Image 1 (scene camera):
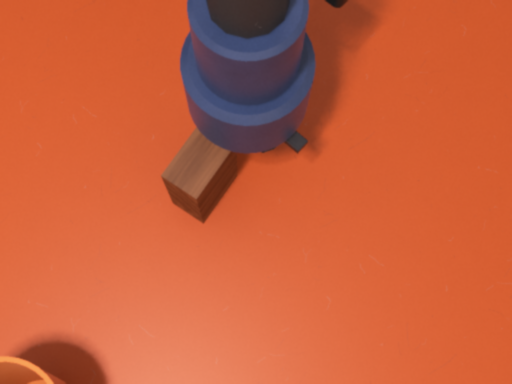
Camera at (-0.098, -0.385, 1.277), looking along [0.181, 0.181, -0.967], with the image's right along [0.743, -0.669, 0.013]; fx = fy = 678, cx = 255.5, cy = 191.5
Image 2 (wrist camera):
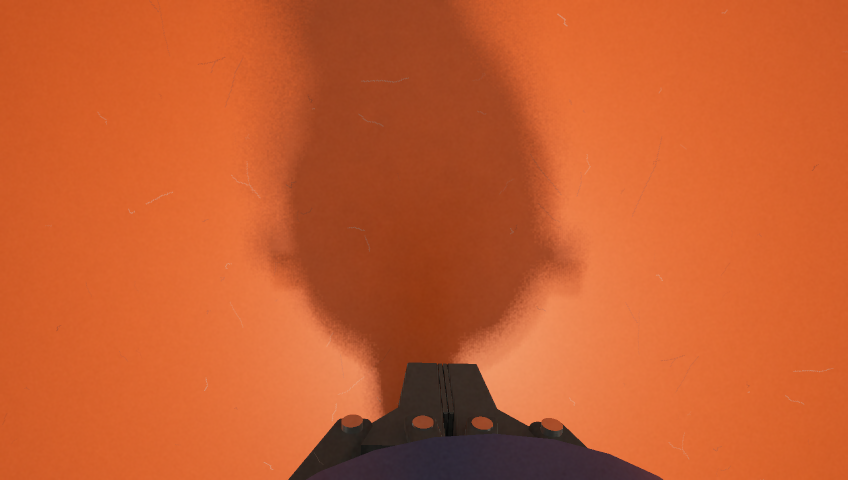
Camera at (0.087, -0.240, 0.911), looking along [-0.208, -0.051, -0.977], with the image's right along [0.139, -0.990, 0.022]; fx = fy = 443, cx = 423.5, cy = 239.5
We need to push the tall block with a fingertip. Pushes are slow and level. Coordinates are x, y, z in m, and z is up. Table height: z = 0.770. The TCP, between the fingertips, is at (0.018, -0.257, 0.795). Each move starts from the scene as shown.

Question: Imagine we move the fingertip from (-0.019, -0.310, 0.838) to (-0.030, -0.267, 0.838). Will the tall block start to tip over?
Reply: Yes.

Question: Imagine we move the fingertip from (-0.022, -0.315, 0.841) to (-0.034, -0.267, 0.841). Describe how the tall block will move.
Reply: It starts to tip over.

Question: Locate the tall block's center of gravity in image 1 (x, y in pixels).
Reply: (202, 175)

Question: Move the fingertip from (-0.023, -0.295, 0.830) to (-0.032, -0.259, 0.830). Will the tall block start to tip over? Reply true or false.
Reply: true

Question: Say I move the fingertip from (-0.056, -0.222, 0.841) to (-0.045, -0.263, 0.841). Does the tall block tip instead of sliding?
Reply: Yes.
